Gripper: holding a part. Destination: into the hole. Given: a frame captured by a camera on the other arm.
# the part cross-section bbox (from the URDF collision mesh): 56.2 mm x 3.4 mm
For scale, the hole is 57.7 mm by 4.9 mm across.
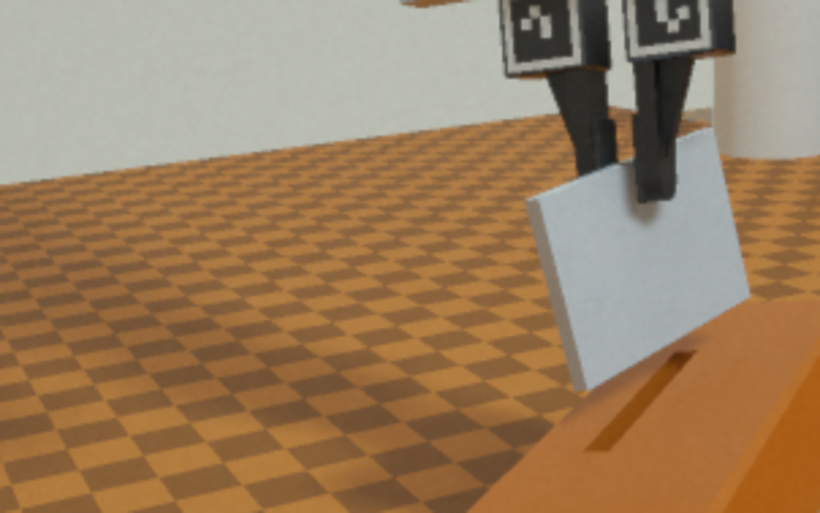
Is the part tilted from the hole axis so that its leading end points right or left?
right
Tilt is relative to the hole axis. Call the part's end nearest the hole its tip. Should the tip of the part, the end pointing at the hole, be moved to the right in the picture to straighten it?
No
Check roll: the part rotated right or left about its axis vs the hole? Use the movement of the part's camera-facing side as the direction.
left
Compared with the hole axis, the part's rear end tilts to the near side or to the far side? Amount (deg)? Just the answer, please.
2° to the far side
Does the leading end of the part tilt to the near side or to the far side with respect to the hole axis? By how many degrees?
2° to the near side
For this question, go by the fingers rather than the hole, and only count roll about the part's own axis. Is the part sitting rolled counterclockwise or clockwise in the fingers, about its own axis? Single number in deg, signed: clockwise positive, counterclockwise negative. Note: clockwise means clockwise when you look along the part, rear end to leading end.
18
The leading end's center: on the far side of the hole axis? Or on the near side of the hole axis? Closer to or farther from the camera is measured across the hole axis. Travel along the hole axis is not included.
far side
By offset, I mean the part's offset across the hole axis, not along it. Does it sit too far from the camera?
Yes.
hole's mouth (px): (645, 396)
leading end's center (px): (668, 341)
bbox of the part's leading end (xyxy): [574, 297, 750, 392]
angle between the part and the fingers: 11°
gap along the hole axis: 8.3 mm
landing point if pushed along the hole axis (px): (673, 381)
